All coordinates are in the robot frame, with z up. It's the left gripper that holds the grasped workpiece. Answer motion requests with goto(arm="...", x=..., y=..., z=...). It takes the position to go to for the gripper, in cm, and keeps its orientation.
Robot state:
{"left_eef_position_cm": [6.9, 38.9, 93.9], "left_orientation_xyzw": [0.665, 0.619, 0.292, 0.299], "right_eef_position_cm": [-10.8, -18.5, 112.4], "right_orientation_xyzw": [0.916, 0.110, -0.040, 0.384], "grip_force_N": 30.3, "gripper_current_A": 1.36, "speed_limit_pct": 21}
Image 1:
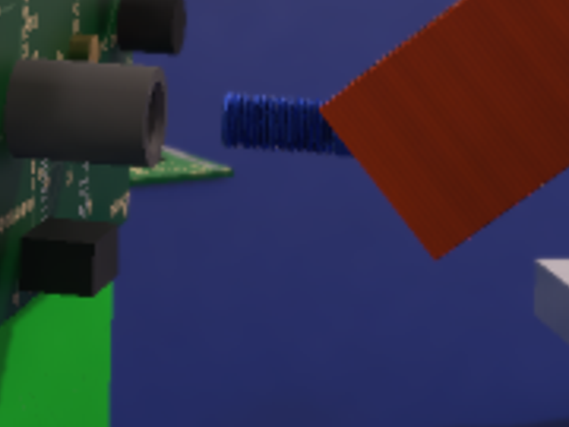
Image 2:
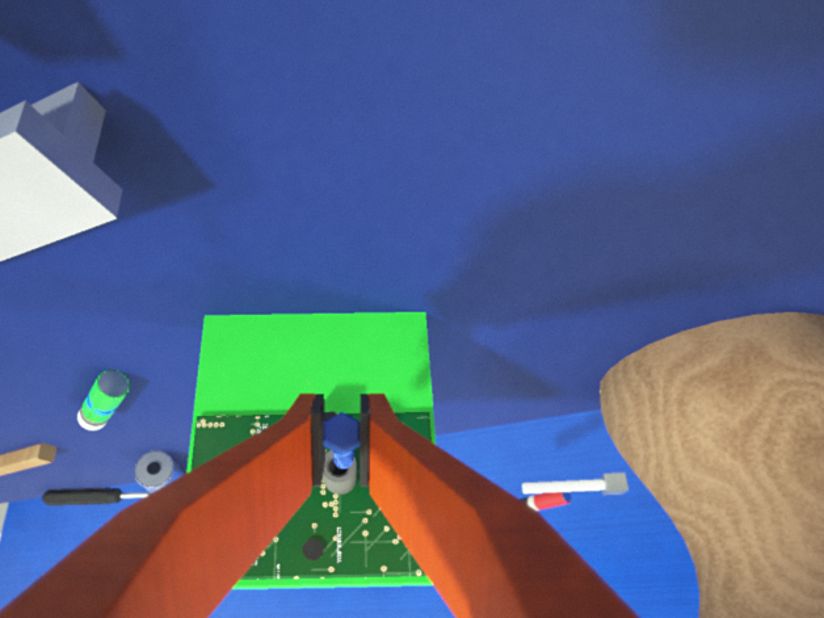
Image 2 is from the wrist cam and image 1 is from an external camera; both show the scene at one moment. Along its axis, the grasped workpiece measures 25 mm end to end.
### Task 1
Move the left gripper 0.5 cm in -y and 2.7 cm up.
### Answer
goto(arm="left", x=6.9, y=38.4, z=96.6)
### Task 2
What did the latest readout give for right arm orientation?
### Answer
[0.916, 0.110, -0.040, 0.384]
